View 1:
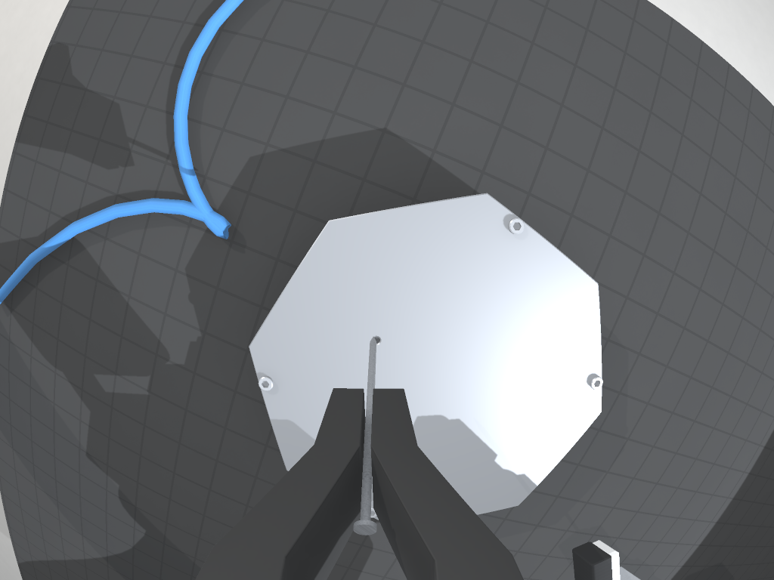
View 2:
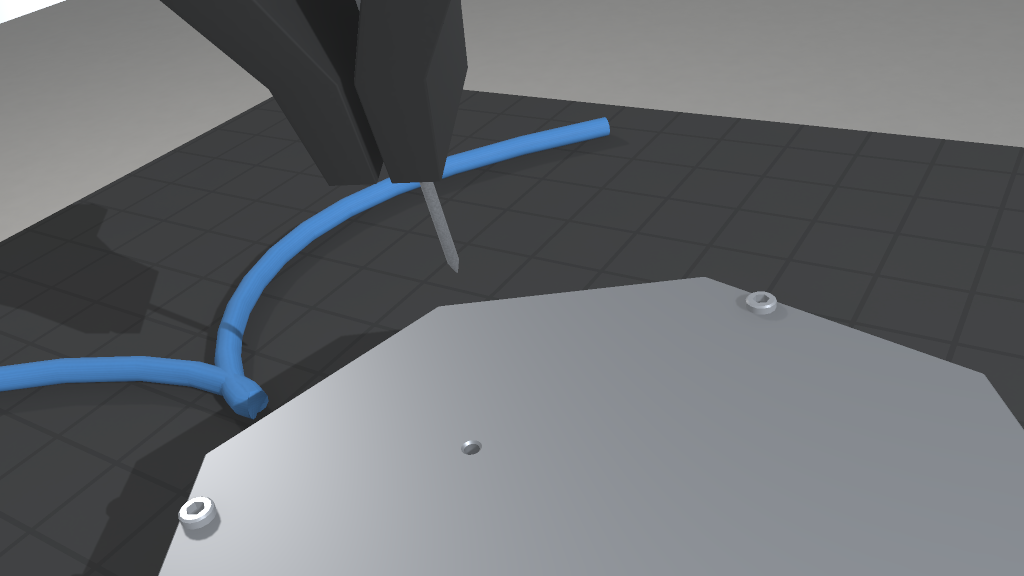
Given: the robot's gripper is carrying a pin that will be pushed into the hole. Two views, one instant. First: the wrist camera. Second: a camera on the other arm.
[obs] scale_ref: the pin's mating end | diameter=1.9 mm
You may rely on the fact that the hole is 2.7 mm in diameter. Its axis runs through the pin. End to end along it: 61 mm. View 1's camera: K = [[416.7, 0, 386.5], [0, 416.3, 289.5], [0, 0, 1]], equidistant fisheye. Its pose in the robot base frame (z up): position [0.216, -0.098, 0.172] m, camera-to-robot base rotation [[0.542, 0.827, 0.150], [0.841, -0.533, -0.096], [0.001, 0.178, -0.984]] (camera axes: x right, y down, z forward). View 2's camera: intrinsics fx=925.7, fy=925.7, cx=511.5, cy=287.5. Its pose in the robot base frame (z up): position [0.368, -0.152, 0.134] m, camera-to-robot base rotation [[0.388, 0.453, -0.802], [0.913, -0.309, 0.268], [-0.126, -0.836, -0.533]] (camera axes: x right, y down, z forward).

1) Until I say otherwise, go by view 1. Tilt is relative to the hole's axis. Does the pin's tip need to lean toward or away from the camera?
It needs to lean away from the camera.
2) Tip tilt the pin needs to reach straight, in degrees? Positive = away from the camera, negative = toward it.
+18°
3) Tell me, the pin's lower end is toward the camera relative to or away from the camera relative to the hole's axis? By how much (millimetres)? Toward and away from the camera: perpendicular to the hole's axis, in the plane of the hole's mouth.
10 mm toward
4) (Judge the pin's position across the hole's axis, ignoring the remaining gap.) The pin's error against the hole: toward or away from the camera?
Toward
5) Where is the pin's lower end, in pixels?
(373, 336)
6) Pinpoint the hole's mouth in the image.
(376, 340)
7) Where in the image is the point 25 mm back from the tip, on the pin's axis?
(370, 396)
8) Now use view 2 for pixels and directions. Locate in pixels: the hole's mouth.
(471, 447)
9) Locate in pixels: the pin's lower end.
(457, 272)
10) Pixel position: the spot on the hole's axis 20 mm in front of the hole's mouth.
(452, 353)
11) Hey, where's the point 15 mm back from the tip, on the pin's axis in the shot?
(435, 208)
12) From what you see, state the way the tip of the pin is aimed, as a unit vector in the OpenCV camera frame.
[0.17, 0.62, 0.76]
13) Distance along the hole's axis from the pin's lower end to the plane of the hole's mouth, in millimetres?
29 mm
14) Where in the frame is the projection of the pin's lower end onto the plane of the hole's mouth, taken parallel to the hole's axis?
(482, 408)
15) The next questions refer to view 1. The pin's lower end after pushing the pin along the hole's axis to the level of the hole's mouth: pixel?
(376, 313)
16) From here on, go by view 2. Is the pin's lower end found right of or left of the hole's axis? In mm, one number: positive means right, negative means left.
3
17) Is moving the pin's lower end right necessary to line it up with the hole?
No
